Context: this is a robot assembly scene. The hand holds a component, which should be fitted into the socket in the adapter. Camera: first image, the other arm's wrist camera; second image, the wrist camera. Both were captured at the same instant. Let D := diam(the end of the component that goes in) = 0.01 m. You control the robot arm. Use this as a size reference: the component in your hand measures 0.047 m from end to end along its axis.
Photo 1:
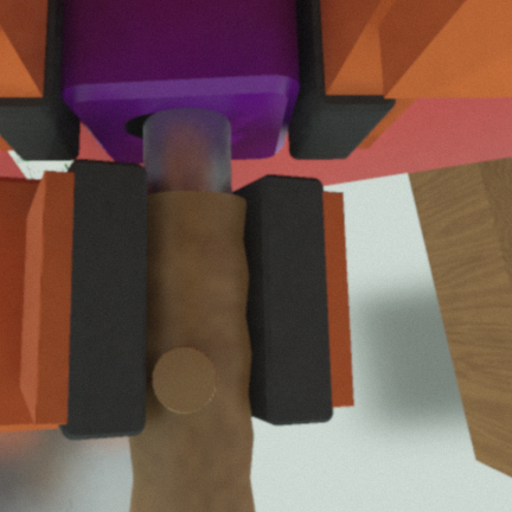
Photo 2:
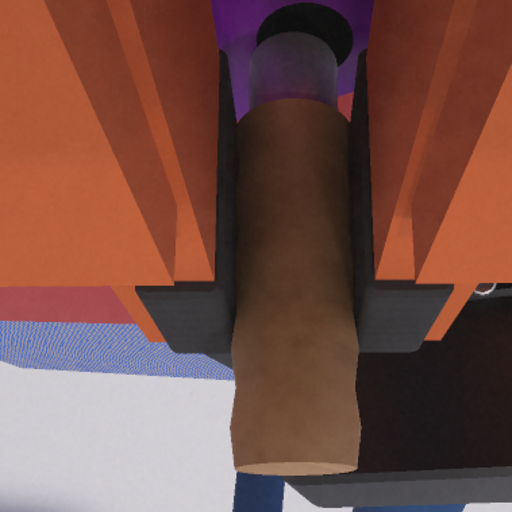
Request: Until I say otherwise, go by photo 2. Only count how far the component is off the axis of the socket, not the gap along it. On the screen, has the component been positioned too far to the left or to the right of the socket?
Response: It has been positioned too far to the left.

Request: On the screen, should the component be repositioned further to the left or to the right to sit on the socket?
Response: It should be repositioned further to the right.

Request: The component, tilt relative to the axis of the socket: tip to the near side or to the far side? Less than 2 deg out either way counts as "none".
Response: none

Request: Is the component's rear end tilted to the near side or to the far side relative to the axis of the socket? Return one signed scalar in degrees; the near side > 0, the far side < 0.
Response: -1

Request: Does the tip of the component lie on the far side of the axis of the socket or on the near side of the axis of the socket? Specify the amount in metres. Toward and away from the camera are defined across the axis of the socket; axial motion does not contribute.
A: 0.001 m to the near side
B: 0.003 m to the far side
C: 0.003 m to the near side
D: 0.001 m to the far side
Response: B

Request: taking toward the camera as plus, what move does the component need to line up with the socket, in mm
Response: +3 mm

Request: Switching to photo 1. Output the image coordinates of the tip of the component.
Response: (186, 123)

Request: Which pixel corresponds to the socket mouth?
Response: (168, 128)

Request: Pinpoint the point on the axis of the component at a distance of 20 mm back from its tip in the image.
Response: (189, 297)

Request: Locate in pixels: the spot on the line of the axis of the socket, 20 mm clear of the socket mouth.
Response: (169, 296)

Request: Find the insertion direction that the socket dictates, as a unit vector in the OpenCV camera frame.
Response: [0.00, -0.99, 0.17]

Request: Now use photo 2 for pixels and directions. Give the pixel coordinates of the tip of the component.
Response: (293, 63)

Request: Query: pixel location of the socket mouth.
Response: (304, 42)

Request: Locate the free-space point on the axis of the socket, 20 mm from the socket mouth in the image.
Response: (306, 206)

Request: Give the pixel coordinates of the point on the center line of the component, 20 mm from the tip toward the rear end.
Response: (294, 223)

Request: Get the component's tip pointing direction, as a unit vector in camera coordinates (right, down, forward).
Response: [-0.01, -0.98, 0.21]

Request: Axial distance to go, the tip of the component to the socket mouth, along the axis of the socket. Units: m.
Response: 0.000 m

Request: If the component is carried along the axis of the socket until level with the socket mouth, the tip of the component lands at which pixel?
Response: (293, 62)

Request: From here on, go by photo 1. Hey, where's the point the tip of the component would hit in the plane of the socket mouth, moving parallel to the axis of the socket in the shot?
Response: (186, 121)

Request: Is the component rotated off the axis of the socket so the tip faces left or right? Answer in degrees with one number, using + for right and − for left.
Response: 0

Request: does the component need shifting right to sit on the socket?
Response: no
